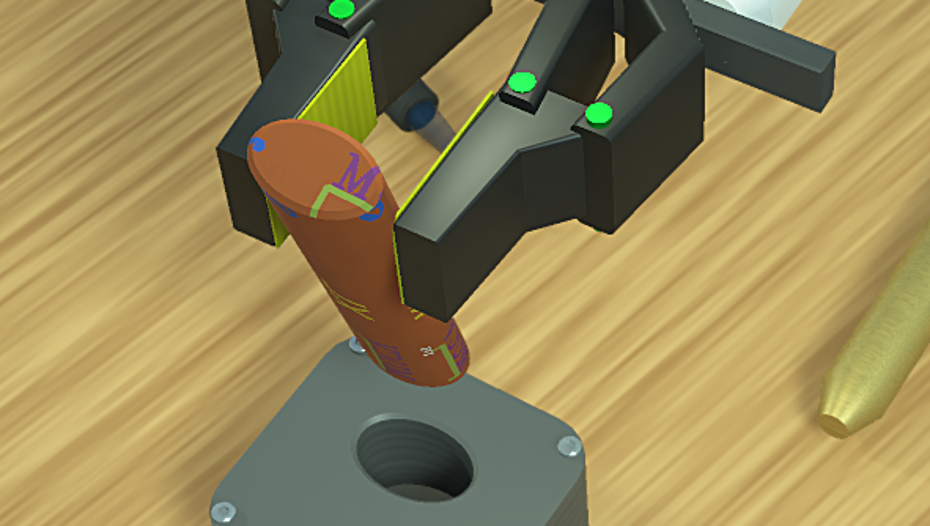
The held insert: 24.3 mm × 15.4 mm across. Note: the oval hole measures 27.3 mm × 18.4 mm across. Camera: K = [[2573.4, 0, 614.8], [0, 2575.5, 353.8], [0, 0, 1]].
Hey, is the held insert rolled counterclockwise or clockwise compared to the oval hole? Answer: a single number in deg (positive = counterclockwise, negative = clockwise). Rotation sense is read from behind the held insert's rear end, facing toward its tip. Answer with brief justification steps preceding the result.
Across its tip, its midline runs from (399, 374) to (430, 318)
Matched to the oval hole, that would run from (398, 373) to (431, 318)
So it's rolled about 2° counterclockwise
Final answer: 2
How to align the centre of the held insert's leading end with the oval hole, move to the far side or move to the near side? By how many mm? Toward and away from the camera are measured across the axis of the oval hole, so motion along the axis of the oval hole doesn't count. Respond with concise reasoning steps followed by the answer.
Tip at (414, 346), oval hole at (414, 457)
Gap along the axis ≈ 38.1 mm
Pushed straight in, it lands at (429, 452)
Its miss has a component of 1.9 px to the far side
Scale that way ≈ 3.92 px/mm
Offset = 1.9 / 3.92 = 0.5 mm
Final answer: near side, 0.5 mm
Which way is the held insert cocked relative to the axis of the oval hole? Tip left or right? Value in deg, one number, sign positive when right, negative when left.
7
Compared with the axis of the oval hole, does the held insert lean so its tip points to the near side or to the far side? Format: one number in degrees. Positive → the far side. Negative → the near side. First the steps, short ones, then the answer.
Tip at (414, 346)
50 mm back along its center line: (370, 267)
If it were straight, that would be at (392, 185)
The difference has a component of 67.9 px to the near side
At about 4.26 px/mm, that's 67.9 / 4.26 = 15.9 mm
Its rear end leans asin(15.9 / 50) = 19° that way, so its tip points to the far side
Final answer: 19
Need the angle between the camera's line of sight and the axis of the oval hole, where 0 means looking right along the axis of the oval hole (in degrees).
34°
